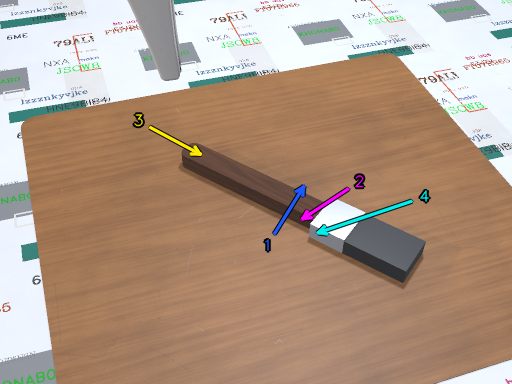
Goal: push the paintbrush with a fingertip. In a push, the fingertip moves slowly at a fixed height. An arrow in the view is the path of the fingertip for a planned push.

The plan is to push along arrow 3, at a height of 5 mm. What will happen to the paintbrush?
It slides along with almost no turn.

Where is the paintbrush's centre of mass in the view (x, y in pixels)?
[306, 210]
